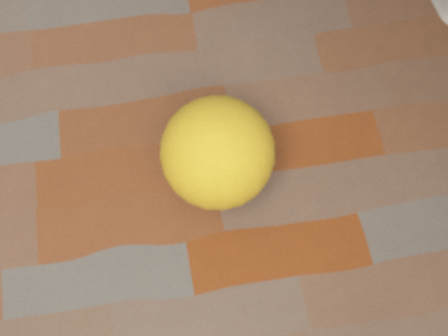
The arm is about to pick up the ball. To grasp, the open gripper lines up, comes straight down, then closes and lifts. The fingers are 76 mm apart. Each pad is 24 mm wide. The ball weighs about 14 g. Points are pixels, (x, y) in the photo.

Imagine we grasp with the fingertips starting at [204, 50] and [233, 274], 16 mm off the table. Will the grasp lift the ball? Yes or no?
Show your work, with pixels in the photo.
Way in: clear.
The fingers overlap it by 20 mm from their tips.
Width at the pads: 34 mm
Once gripped, the pads press on it head-on.
Weight: about 14 g
Center of mass: [217, 152], 0 mm horizontally from the middle of where it's gripped
The pads can hold that.
Answer: Yes
